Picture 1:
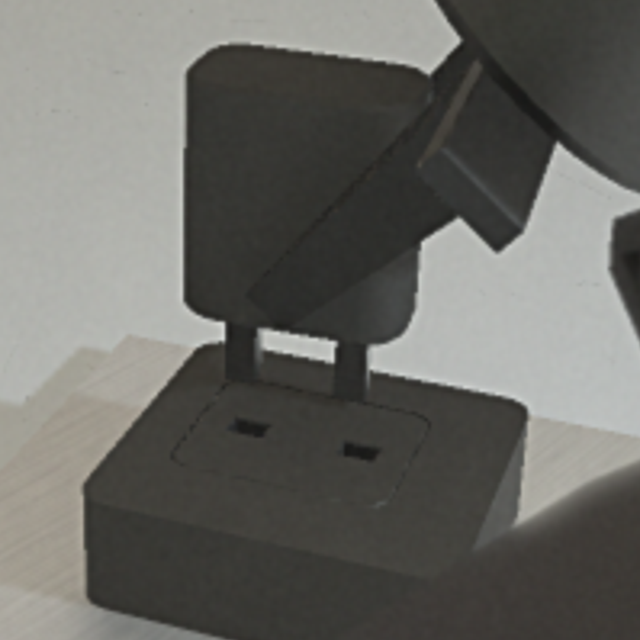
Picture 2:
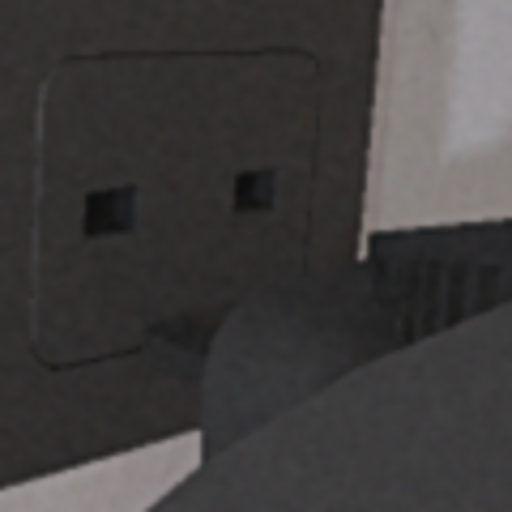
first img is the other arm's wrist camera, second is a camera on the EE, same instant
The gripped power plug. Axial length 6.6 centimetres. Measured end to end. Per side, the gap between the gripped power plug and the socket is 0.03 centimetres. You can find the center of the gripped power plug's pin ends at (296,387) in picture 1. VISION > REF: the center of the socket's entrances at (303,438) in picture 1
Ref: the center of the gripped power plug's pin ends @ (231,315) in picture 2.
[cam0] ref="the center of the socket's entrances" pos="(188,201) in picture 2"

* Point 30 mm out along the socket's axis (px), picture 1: (308,297)
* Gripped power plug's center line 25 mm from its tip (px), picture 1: (301,274)
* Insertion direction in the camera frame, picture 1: [-0.04, 0.90, 0.43]
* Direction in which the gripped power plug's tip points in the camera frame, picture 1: [-0.04, 0.89, 0.45]
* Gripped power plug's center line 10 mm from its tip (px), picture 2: (291,340)
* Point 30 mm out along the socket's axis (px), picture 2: (396,269)
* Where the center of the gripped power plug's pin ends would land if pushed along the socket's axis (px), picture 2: (220,311)
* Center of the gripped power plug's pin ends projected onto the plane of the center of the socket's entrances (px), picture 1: (295,395)
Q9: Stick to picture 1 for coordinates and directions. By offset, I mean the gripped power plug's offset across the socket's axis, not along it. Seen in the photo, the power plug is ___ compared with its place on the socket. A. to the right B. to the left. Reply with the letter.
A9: B
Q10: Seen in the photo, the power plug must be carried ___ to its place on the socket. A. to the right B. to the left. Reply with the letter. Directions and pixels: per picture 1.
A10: A
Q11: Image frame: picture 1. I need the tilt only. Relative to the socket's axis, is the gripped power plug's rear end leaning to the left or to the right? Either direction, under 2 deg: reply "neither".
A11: neither
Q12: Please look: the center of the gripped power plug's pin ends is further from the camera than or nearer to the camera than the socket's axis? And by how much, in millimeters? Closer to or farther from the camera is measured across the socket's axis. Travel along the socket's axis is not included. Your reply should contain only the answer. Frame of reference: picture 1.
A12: 15.6 mm further
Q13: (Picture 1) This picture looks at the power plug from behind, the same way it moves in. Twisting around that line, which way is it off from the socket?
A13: Counterclockwise.
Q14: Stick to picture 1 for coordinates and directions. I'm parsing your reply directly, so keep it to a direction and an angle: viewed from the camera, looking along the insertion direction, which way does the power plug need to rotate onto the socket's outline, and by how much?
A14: clockwise 3°
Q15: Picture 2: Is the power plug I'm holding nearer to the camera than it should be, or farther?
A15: It's farther than it should be.
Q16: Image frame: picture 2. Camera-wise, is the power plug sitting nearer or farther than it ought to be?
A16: farther
